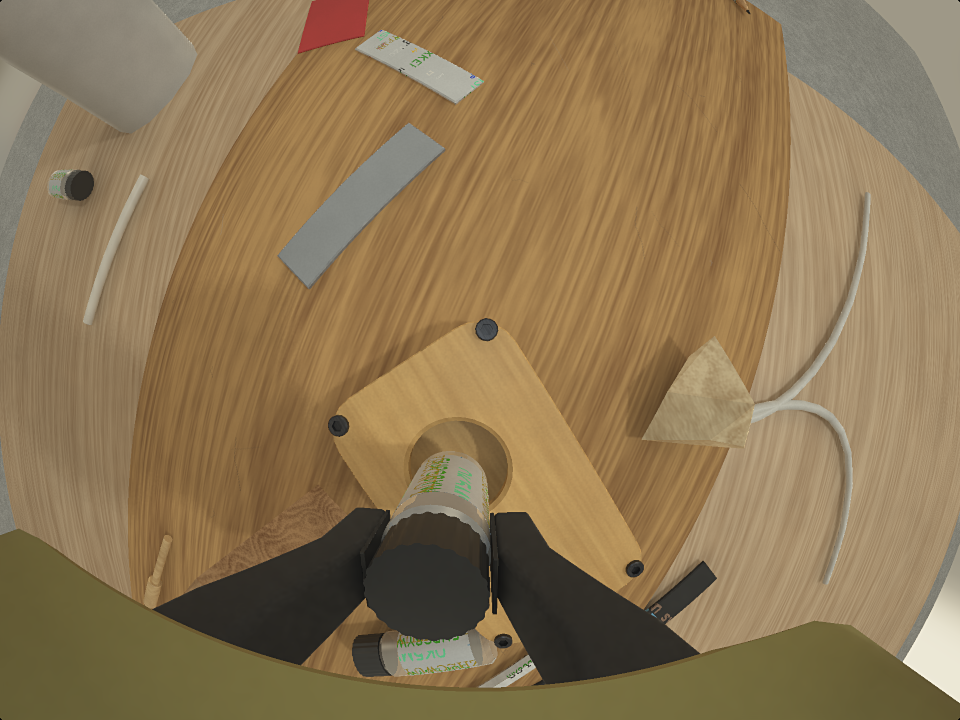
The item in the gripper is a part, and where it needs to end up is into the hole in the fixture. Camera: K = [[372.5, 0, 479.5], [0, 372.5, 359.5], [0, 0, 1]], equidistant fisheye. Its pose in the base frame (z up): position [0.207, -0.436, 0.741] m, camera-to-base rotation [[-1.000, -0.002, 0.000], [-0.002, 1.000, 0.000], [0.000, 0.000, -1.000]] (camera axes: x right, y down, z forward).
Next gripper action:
It's lined up and straight, so slide it straight in.

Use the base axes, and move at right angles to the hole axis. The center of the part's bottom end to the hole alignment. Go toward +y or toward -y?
-y

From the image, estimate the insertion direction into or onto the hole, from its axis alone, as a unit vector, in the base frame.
[0.00, 0.00, -1.00]

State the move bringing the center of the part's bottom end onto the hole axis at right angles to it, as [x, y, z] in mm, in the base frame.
[-1.7, -3.0, 0.0]

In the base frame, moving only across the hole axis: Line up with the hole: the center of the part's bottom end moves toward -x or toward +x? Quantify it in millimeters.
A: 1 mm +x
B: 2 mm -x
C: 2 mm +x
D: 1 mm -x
B

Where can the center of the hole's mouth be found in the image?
(457, 470)

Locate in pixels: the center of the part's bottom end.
(451, 483)

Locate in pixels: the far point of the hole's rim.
(448, 515)

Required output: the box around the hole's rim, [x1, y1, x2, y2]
[407, 421, 508, 516]

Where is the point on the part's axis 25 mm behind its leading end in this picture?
(443, 517)

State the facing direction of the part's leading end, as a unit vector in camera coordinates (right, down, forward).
[0.00, 0.00, 1.00]

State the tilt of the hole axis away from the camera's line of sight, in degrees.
17

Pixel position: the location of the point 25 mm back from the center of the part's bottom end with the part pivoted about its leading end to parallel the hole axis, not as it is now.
(443, 517)

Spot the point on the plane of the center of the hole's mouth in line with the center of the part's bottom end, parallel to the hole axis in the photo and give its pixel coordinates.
(452, 480)
